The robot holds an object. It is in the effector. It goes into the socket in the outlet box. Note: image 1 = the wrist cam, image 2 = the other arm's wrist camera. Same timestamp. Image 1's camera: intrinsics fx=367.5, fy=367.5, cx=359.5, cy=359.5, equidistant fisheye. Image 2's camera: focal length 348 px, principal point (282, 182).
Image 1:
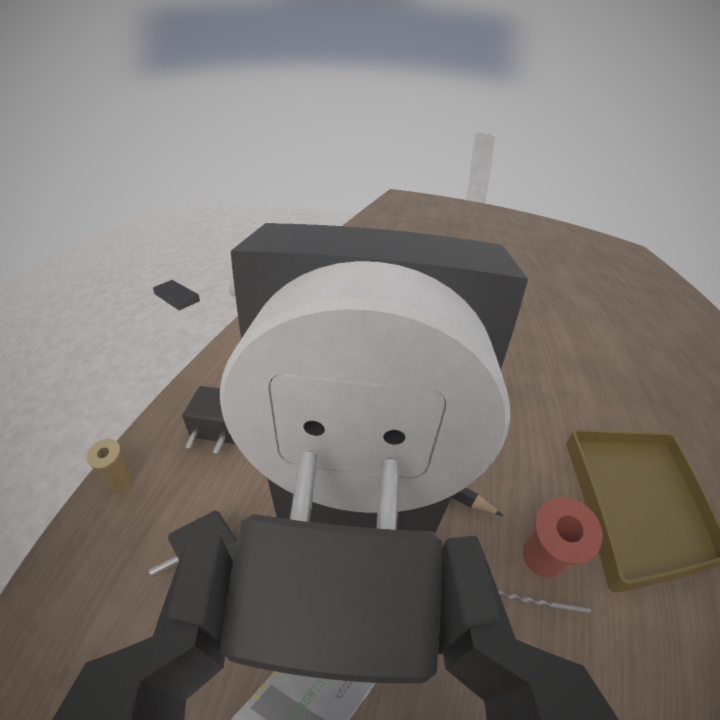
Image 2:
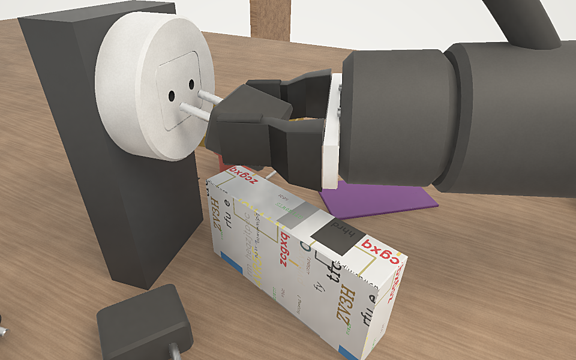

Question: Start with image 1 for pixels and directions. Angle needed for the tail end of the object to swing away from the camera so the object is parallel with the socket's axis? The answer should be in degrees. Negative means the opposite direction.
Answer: -17
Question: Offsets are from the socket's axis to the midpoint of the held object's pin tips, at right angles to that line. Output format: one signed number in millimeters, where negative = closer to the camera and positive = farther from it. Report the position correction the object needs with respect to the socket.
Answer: -4.0
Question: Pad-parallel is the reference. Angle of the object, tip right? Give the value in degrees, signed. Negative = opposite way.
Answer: 6
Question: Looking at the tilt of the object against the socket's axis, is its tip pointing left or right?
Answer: left
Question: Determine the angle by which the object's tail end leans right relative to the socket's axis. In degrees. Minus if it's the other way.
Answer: 3
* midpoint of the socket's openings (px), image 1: (353, 433)
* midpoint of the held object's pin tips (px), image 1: (349, 457)
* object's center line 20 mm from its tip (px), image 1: (341, 541)
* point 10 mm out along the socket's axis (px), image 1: (348, 466)
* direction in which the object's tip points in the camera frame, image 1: [0.08, -0.80, 0.60]
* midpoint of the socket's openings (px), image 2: (182, 90)
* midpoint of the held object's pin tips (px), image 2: (190, 99)
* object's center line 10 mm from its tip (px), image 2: (208, 106)
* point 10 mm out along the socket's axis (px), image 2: (200, 92)
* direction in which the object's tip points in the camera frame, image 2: [-0.91, -0.40, 0.03]
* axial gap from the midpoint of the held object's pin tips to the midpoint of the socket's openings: 4.2 mm
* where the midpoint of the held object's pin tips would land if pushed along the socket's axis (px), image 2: (182, 98)
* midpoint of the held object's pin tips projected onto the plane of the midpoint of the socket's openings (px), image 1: (352, 444)
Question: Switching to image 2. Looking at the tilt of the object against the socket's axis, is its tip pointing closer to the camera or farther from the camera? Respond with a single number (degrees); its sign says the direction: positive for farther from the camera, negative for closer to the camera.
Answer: -8
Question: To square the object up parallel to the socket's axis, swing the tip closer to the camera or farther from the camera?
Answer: farther
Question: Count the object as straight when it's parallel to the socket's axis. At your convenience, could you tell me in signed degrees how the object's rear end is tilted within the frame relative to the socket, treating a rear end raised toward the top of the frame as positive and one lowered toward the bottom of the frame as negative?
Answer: -16°
